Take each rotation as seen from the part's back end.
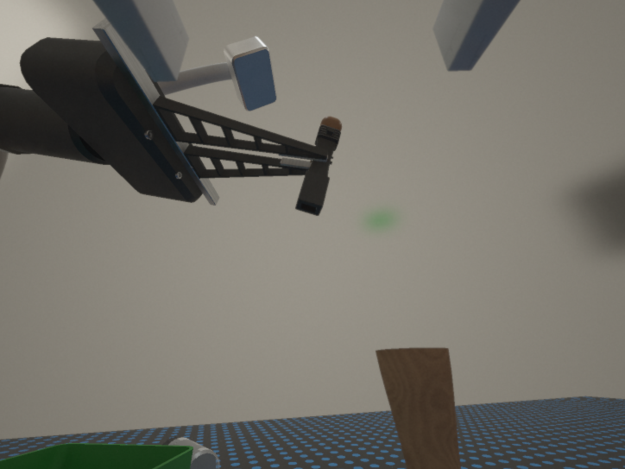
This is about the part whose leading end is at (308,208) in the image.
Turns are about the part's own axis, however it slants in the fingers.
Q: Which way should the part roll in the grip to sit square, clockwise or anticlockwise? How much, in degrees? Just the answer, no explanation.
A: Clockwise, 14°
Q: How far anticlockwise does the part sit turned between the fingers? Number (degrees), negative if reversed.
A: 14
